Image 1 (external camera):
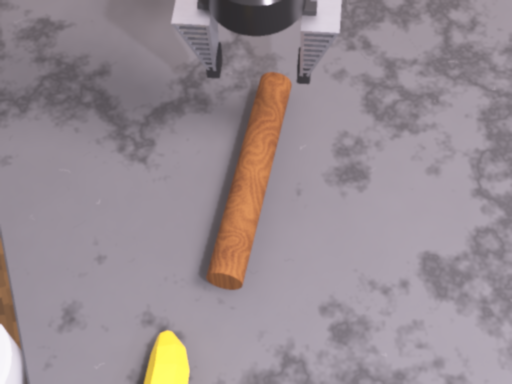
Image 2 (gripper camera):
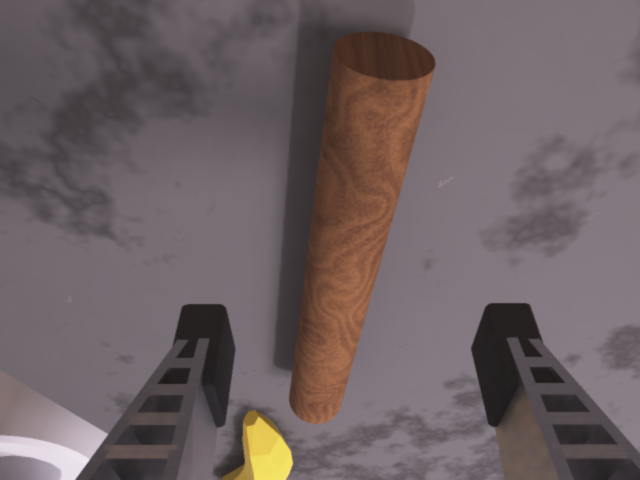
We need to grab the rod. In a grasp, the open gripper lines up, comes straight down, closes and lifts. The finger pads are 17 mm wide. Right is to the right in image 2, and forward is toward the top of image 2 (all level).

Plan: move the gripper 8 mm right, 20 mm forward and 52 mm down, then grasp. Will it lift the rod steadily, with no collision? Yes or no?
No
